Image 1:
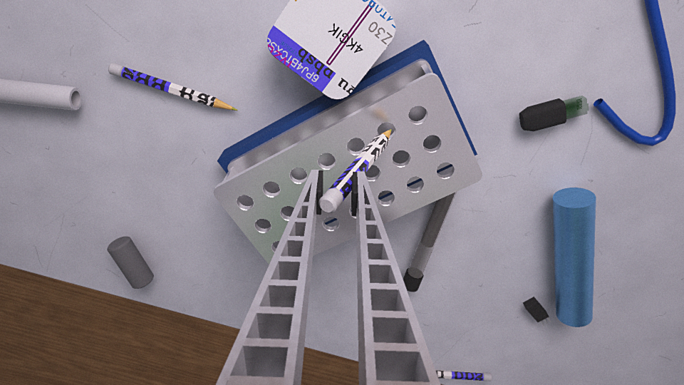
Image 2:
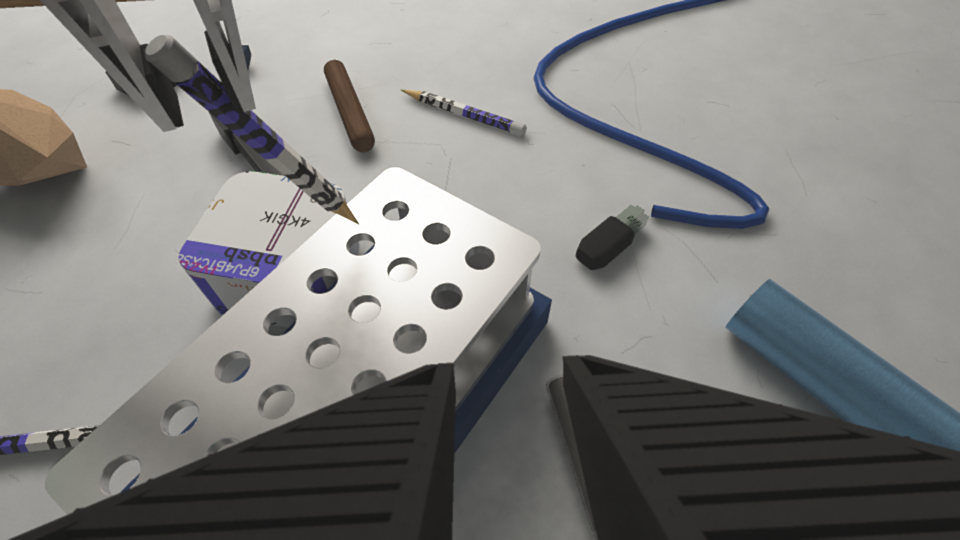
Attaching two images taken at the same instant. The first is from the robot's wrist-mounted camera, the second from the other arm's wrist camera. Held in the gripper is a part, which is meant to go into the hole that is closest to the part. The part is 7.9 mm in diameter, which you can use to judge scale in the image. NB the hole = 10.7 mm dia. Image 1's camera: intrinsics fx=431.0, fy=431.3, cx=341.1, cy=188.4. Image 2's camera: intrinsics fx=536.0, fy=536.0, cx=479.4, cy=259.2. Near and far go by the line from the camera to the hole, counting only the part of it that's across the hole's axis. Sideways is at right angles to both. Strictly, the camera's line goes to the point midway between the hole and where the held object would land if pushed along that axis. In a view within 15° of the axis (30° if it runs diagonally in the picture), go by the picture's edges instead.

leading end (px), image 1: [390, 129]
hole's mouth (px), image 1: [386, 131]
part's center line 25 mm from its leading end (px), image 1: [376, 146]
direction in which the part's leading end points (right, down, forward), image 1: [0.38, -0.45, 0.80]
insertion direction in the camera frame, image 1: [0.02, -0.48, 0.88]
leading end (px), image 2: [359, 224]
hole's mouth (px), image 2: [360, 244]
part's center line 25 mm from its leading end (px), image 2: [319, 189]
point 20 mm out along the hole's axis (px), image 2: [349, 208]
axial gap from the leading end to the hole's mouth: 6.9 mm
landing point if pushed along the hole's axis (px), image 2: [362, 236]
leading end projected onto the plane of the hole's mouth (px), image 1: [389, 125]
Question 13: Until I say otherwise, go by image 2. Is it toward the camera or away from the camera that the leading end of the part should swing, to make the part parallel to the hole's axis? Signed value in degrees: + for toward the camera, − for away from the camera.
+3
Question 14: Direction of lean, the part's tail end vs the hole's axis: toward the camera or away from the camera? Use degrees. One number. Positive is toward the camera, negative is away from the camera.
+3
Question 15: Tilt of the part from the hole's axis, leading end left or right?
right
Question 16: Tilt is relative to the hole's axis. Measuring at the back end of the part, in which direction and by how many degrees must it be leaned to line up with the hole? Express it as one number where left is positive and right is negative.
-21°
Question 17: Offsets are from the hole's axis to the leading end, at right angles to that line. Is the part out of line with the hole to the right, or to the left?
right
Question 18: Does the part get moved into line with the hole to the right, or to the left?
left
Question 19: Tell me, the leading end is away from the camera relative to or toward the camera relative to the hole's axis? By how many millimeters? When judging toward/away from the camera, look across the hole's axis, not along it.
3.6 mm away
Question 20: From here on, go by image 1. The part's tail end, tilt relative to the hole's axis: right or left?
left
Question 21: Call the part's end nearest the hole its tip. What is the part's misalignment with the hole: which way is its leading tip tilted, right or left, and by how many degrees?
Right, 21 degrees
